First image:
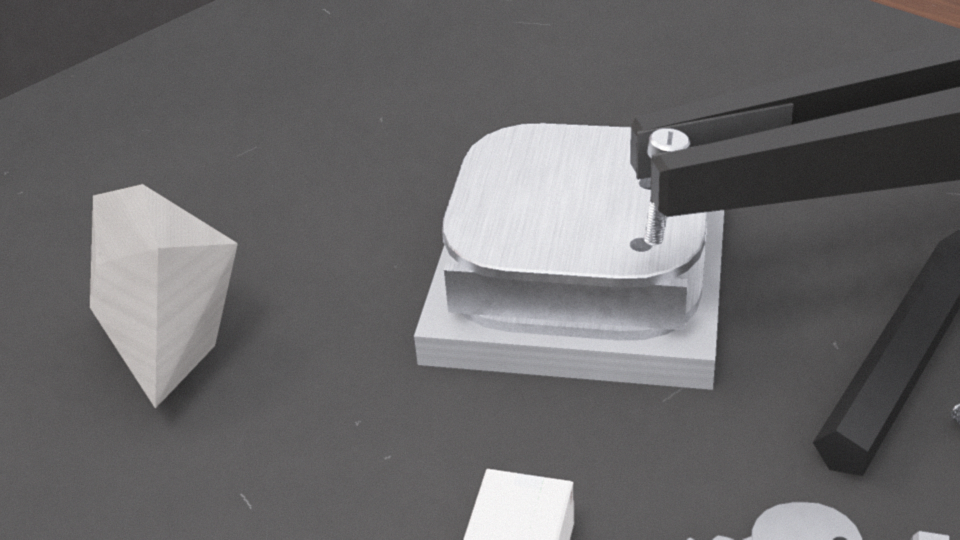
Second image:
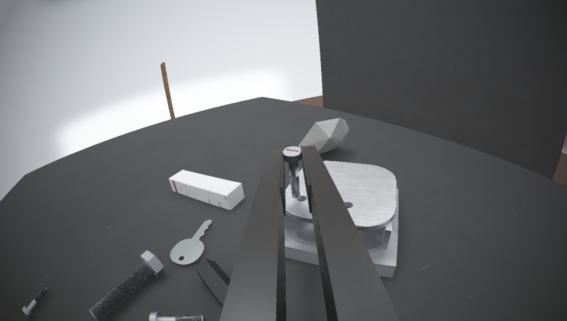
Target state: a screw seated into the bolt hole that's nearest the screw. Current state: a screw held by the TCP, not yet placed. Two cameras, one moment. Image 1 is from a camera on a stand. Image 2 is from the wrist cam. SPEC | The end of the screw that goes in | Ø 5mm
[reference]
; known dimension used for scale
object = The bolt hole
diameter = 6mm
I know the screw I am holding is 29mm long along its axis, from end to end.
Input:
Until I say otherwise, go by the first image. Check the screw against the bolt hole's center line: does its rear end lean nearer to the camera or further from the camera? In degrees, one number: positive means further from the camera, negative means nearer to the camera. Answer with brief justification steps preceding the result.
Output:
Leading end at (653, 239)
20 mm back along its center line: (664, 172)
If it were straight, that would be at (655, 173)
The difference has a component of 2.1 px further from the camera
At about 2.39 px/mm, that's 2.1 / 2.39 = 0.9 mm
Its rear end leans asin(0.9 / 20) = 3° that way, so its leading end points nearer to the camera
Answer: 3
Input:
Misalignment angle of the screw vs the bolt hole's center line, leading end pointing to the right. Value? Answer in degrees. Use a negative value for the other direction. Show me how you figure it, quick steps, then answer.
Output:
Leading end at (653, 239)
20 mm back along its center line: (664, 172)
If it were straight, that would be at (655, 173)
The difference has a component of 9.0 px to the right
At about 4.23 px/mm, that's 9.0 / 4.23 = 2.1 mm
Its rear end leans asin(2.1 / 20) = 6° that way, so its leading end points to the left
Answer: -6
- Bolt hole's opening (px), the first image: (641, 244)
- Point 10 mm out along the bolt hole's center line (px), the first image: (641, 212)
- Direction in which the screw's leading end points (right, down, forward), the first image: [-0.05, 0.80, 0.60]
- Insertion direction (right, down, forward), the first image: [0.06, 0.78, 0.63]
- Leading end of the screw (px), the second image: (296, 196)
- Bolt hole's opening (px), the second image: (301, 198)
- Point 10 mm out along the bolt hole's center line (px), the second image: (300, 183)
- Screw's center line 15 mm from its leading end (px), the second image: (294, 174)
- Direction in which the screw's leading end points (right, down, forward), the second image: [0.08, 0.84, 0.53]
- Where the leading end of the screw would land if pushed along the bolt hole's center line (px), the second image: (296, 200)
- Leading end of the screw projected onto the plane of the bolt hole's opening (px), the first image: (653, 250)
